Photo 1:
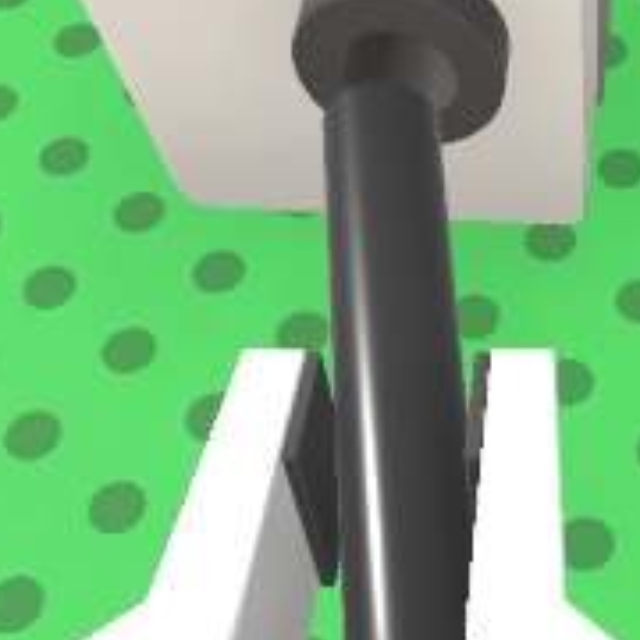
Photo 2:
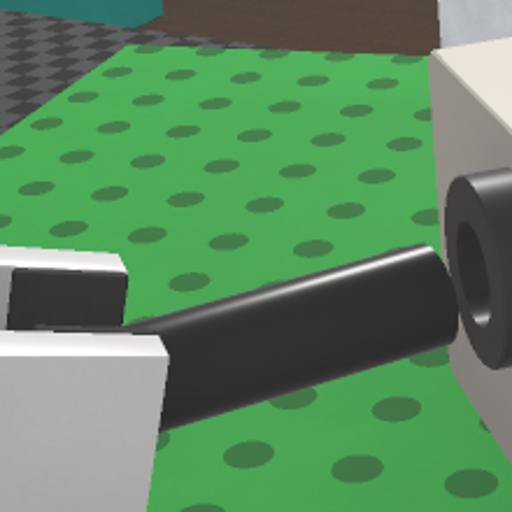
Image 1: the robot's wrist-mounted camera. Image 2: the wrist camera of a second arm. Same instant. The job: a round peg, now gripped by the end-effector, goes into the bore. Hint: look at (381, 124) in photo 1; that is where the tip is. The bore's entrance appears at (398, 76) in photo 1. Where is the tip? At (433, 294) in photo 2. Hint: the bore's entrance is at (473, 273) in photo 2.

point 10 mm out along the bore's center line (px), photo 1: (388, 133)
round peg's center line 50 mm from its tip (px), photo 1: (404, 447)
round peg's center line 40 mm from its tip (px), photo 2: (179, 368)
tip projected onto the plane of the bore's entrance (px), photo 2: (469, 287)
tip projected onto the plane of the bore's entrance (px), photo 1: (387, 93)

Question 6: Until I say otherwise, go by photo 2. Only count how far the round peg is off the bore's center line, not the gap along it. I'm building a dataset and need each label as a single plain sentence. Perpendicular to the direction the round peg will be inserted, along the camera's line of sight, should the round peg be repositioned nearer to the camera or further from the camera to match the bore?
It should be repositioned nearer to the camera.

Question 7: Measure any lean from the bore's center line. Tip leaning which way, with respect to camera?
Away from the camera.

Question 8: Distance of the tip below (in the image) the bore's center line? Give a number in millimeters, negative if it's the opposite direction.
2

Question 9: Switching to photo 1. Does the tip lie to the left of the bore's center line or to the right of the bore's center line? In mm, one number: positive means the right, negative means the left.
-1
